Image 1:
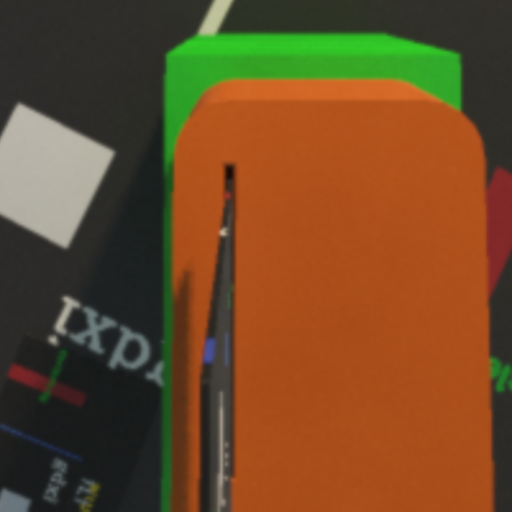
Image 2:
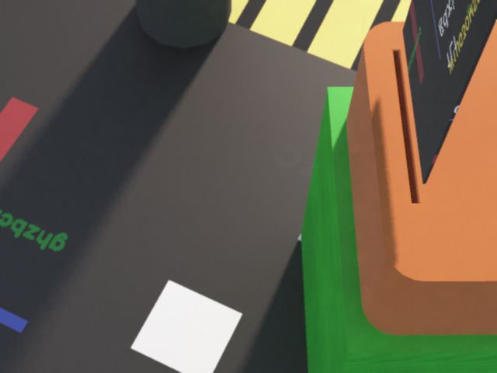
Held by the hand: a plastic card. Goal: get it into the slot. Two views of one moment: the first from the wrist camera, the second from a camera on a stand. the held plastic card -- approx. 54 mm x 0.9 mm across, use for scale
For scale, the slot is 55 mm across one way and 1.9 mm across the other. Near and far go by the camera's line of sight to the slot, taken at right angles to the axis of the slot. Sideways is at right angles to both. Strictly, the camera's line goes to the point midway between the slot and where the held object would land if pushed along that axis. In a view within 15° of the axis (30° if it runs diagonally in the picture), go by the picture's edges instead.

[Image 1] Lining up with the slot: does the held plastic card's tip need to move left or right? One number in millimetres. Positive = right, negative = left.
-0.5
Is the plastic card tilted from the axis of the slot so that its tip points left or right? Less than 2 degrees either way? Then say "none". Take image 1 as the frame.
none
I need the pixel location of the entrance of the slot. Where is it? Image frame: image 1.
[228, 319]
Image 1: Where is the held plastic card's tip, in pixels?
[229, 340]
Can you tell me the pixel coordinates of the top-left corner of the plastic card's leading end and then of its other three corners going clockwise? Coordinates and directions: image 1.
[227, 187], [232, 187], [231, 499], [226, 499]
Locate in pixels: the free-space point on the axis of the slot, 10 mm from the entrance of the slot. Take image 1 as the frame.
[226, 339]
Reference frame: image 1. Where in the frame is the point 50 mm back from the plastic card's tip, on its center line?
[219, 495]
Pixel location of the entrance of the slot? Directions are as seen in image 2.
[405, 122]
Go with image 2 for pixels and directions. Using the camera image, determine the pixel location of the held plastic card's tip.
[413, 103]
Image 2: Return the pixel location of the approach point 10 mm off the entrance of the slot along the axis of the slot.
[411, 104]
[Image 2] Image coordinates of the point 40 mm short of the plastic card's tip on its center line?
[444, 13]
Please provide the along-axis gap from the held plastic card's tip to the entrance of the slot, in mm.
10.4 mm
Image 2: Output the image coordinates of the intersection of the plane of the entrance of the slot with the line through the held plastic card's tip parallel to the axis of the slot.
[406, 123]
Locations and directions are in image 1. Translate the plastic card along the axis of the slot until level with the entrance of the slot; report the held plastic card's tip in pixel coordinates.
[230, 319]
